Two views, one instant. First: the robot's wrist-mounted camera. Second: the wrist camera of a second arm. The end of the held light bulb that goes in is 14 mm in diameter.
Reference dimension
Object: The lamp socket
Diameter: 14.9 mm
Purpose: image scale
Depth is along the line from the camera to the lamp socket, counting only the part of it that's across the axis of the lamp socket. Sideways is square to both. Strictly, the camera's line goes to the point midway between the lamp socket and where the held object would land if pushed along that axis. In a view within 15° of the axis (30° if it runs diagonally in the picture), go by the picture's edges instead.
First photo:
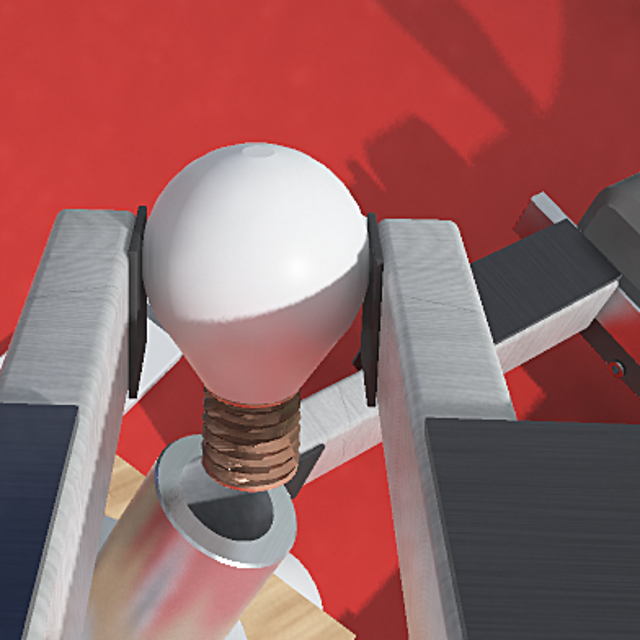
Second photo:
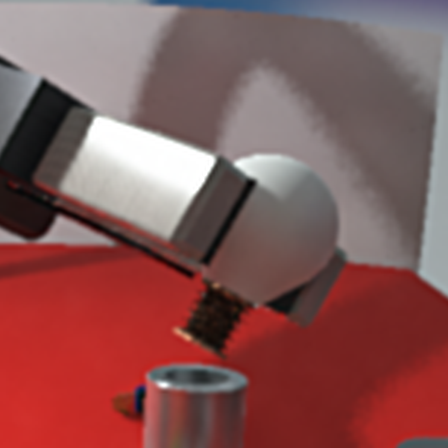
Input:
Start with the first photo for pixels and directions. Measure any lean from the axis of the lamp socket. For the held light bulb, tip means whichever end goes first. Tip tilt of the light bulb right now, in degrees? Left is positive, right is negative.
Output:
-27°
